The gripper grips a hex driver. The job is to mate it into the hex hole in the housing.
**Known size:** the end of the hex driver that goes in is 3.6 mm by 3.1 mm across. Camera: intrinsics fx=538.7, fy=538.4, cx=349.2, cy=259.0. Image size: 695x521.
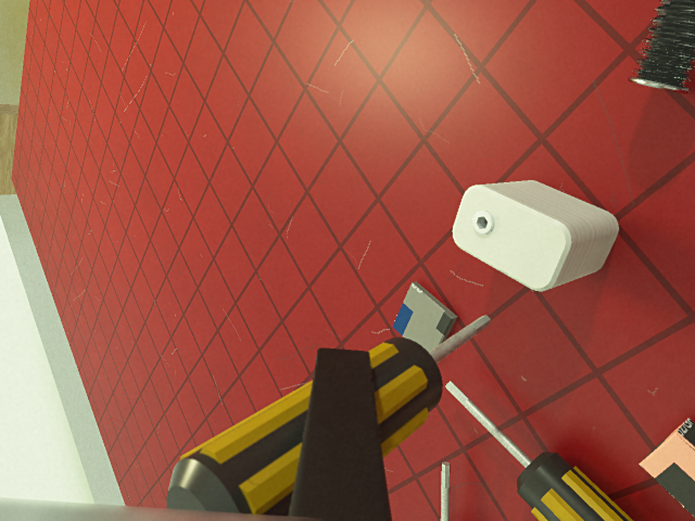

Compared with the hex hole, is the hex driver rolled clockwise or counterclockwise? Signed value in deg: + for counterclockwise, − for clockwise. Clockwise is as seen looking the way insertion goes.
12.9

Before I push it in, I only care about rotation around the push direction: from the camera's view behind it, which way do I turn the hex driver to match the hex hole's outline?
Clockwise

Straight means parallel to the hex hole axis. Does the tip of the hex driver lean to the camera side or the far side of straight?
It leans to the far side, by 6.0°.

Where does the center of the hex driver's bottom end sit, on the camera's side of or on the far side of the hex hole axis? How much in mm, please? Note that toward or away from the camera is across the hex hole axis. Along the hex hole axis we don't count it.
8 mm to the far side

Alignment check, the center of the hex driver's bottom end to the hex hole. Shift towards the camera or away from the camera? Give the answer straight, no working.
towards

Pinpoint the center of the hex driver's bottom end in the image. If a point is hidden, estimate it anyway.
(486, 320)

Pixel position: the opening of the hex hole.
(482, 222)

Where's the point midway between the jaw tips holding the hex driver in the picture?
(338, 410)

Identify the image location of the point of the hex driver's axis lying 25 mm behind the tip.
(446, 348)

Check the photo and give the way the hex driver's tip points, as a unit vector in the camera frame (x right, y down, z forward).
[0.63, -0.22, 0.75]

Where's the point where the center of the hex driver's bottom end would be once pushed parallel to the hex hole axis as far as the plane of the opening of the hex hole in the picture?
(488, 319)
